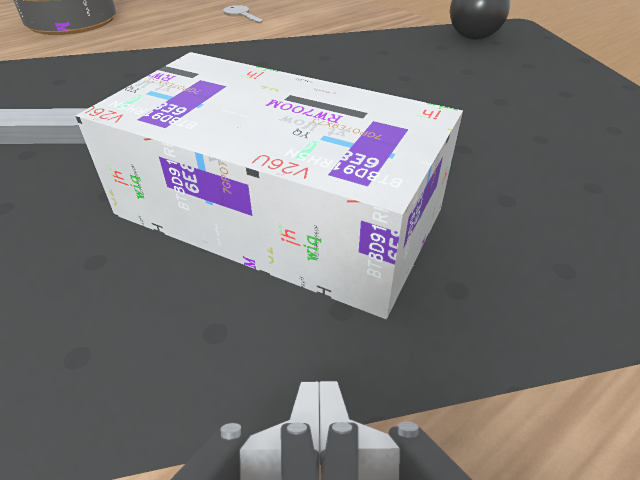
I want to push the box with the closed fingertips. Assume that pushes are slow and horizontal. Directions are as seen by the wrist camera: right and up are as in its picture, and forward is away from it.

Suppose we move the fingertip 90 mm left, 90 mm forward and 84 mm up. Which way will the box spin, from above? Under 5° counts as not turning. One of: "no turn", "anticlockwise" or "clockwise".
clockwise
